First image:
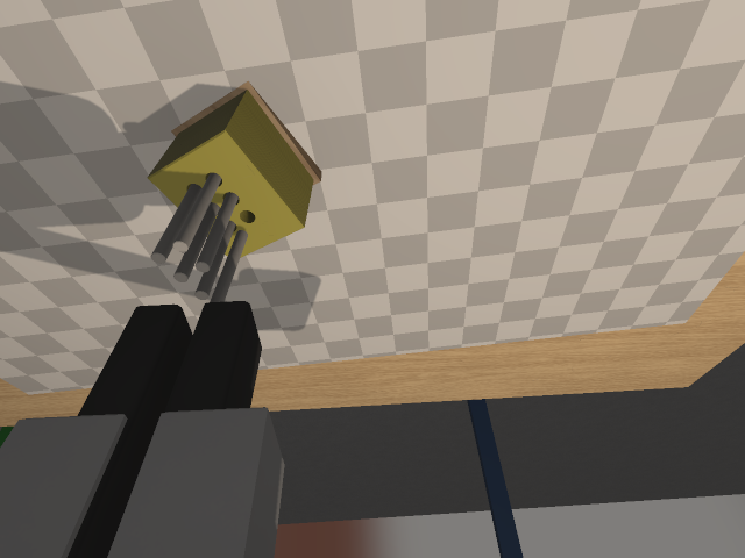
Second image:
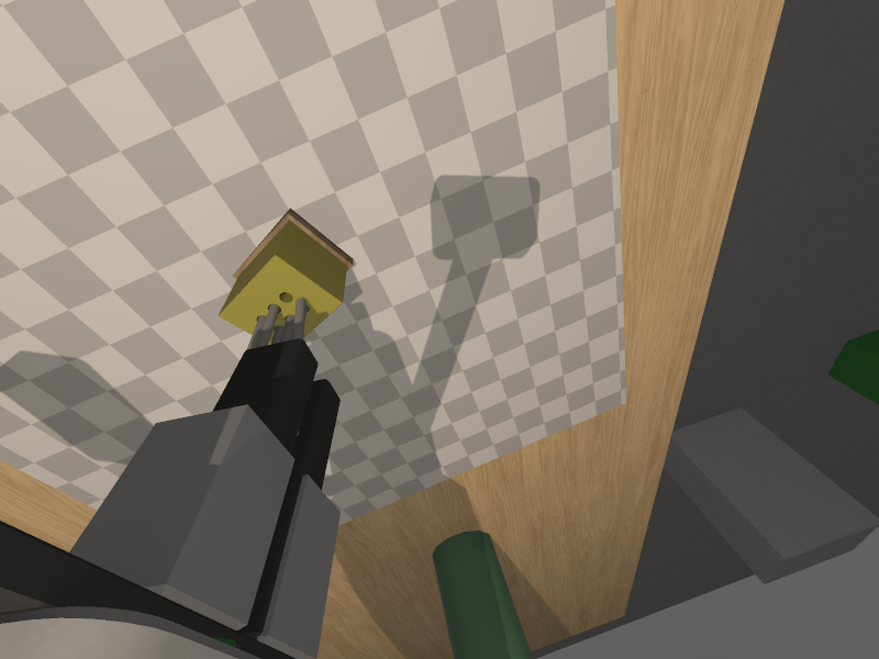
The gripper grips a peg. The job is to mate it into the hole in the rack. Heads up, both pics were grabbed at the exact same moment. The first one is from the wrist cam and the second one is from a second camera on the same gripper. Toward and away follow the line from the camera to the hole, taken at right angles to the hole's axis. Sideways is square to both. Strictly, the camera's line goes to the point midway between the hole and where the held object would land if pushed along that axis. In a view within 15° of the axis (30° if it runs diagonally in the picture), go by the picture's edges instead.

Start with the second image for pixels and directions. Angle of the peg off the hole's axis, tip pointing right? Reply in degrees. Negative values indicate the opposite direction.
-6
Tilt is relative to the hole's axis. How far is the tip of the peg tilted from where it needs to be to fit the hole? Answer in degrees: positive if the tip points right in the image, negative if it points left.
-6°
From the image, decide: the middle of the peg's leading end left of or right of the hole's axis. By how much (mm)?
Right, 6 mm
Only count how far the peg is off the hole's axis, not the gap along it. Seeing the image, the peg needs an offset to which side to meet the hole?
The left
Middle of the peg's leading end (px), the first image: (242, 233)
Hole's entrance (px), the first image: (247, 216)
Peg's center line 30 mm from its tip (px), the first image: (219, 294)
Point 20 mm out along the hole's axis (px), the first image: (235, 251)
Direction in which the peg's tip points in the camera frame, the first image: [0.07, -0.74, 0.66]
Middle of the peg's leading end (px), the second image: (300, 301)
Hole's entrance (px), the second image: (286, 297)
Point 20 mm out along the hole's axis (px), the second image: (277, 325)
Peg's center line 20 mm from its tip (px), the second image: (298, 330)
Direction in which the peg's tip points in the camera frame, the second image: [-0.21, -0.67, 0.72]
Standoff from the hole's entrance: 2 mm
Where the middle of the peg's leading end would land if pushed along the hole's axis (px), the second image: (301, 298)
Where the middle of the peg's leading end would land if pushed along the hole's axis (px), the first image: (243, 230)
